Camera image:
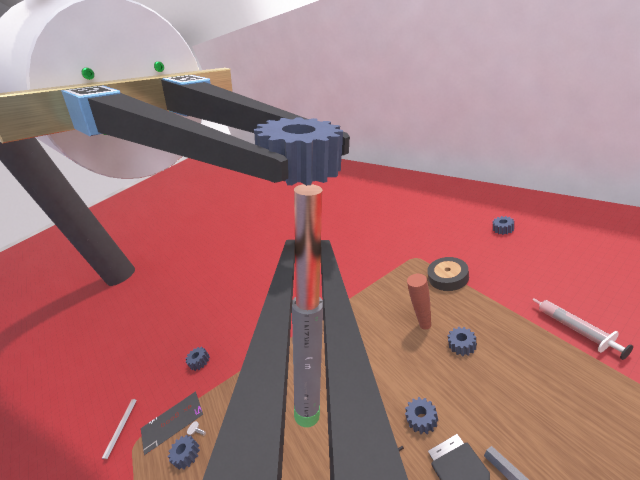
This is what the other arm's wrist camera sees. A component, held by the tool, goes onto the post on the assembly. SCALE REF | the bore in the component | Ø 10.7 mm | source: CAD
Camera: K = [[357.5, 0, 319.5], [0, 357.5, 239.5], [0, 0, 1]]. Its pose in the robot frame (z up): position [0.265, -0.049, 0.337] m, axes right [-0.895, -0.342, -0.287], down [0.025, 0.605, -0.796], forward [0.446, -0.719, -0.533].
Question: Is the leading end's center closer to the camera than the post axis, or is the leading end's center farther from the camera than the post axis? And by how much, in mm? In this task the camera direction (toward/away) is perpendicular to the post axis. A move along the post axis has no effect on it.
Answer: 3.4 mm closer
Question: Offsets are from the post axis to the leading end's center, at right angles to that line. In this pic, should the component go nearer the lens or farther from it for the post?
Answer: Farther
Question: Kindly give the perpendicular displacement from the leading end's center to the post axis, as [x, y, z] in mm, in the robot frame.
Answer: [-1.4, -4.3, -1.1]
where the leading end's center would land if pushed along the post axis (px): [299, 193]
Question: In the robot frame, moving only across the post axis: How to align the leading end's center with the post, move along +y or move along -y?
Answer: -y
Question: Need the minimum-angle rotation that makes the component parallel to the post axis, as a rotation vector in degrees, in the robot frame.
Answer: [2, 1, 1]
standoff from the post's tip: 9.1 mm
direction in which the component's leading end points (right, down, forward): [-0.02, 0.84, 0.55]
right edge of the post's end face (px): [322, 189]
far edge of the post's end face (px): [308, 184]
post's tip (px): [308, 189]
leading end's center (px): [299, 168]
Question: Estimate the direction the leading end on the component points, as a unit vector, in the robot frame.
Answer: [0.29, 0.12, -0.95]
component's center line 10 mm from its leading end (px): [298, 139]
